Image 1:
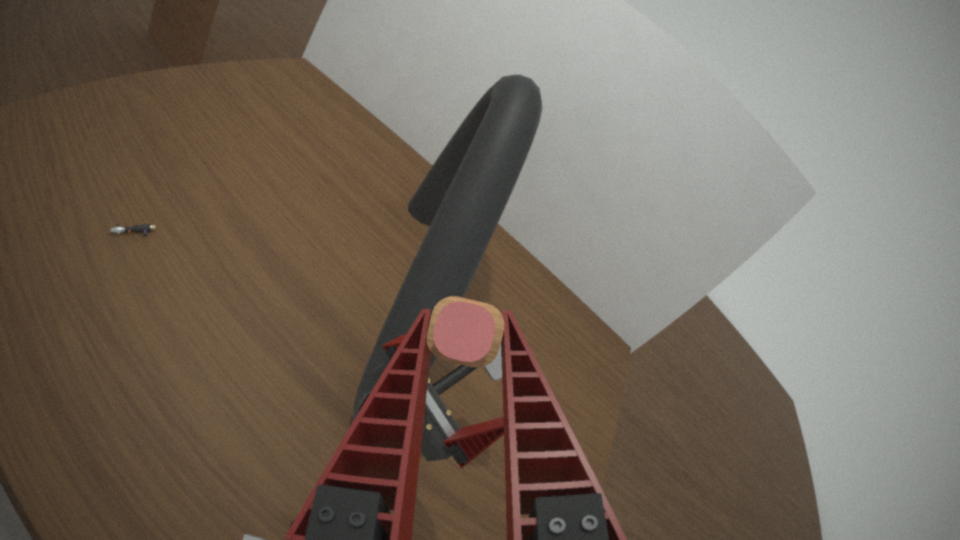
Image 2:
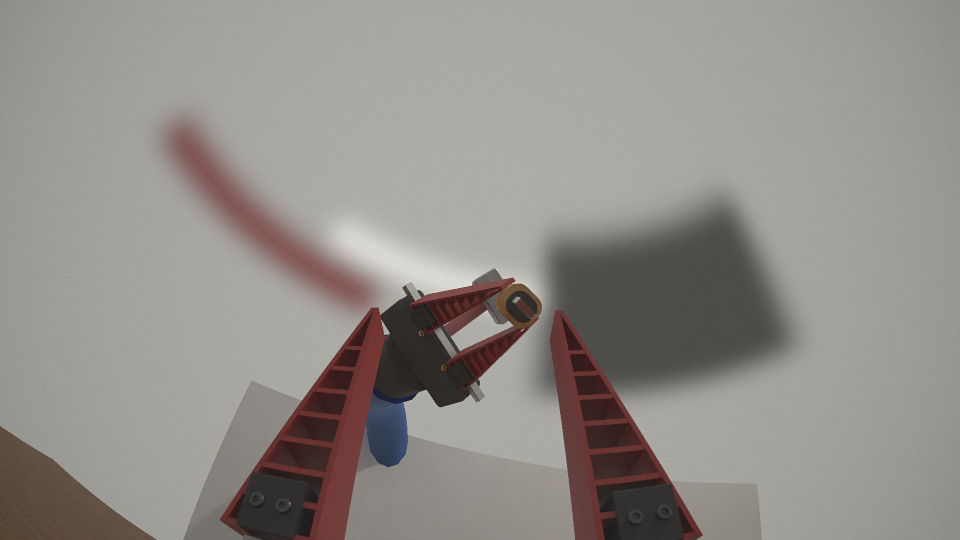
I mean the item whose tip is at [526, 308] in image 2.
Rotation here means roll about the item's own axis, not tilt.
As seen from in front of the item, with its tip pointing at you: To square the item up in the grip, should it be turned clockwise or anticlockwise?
Clockwise

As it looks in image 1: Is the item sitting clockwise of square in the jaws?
Yes

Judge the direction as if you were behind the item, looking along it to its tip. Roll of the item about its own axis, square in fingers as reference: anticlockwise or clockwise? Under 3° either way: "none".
Clockwise

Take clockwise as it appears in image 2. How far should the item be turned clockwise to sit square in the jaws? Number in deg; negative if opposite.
12
